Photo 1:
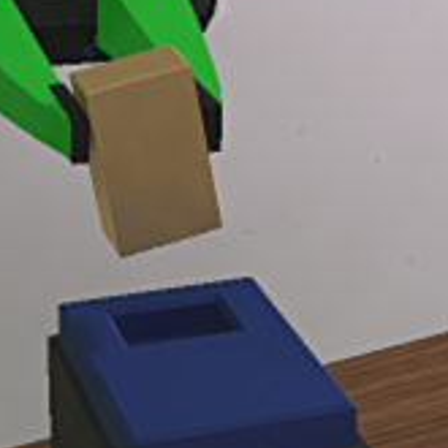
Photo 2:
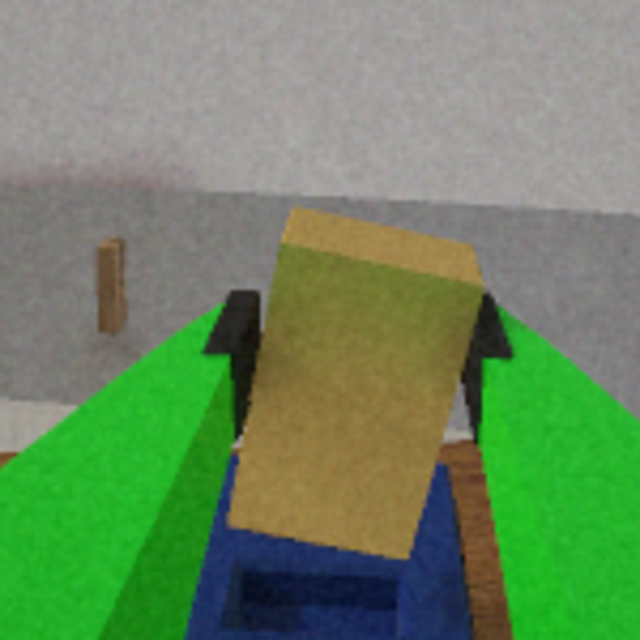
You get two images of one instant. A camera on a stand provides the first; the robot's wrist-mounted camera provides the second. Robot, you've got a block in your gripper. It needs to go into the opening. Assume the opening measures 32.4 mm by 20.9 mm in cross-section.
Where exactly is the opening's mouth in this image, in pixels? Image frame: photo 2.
(318, 596)
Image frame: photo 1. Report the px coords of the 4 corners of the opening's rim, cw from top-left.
(110, 311), (214, 296), (237, 327), (129, 343)
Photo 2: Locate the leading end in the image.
(320, 516)
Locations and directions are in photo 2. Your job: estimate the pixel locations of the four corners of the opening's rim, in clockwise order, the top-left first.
(243, 562), (399, 570), (401, 632), (230, 623)
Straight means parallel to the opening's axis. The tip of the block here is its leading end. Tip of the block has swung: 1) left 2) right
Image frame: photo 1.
2
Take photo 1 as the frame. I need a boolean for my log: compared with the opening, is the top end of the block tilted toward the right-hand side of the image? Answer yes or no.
no
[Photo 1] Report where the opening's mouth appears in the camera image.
(173, 319)
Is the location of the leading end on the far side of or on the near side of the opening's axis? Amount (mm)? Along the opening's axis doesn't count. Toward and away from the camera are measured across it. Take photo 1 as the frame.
far side, 8 mm
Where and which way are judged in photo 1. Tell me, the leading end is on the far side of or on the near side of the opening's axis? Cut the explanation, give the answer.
far side
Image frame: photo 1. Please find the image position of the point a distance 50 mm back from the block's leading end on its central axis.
(130, 73)
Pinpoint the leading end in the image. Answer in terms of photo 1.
(162, 231)
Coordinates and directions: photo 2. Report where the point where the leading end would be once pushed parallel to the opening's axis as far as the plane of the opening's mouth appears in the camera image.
(318, 623)
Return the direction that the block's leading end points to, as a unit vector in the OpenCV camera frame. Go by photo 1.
[0.19, 0.94, 0.29]
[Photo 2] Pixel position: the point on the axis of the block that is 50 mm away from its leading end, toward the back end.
(381, 252)
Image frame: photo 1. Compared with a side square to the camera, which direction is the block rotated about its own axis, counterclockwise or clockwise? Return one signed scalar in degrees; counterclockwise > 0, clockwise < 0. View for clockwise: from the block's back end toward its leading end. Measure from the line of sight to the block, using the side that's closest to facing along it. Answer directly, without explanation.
12
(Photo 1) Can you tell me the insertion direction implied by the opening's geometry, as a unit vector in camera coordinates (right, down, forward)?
[0.02, 0.96, 0.27]
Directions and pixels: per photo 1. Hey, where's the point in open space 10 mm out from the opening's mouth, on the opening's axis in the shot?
(172, 287)
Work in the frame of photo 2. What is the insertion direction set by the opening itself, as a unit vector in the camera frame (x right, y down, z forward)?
[-0.05, 0.95, 0.32]
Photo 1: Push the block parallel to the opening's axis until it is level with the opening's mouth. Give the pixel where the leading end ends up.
(163, 306)
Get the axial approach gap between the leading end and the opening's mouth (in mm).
24 mm
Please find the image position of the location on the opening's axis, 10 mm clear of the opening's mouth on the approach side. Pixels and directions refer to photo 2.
(319, 554)
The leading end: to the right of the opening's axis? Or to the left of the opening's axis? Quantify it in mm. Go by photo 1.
left, 3 mm
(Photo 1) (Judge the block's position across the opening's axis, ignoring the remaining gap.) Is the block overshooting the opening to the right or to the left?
left
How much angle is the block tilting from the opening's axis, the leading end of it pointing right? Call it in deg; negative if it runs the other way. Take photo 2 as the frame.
-10
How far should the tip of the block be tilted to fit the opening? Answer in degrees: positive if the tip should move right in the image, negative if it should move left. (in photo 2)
+10°
